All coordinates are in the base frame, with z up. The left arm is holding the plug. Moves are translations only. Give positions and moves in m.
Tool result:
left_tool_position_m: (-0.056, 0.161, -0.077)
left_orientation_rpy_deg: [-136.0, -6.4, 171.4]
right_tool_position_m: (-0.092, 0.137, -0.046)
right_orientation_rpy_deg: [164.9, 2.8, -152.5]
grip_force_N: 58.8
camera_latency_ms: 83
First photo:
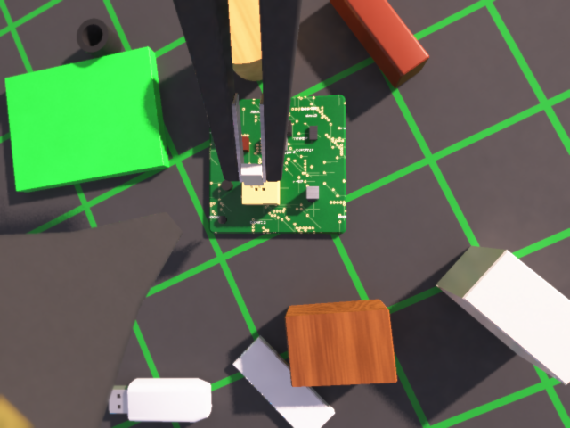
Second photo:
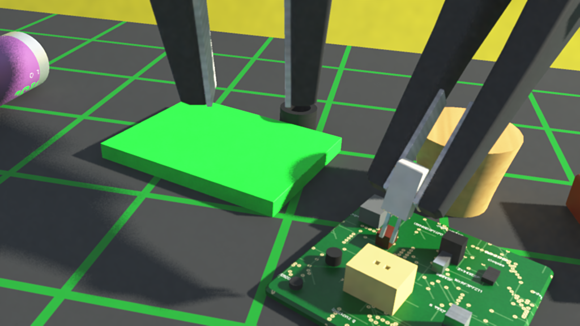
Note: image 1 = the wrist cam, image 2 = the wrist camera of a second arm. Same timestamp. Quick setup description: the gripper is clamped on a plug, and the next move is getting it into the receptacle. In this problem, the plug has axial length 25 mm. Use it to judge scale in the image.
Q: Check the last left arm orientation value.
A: [-136.0, -6.4, 171.4]
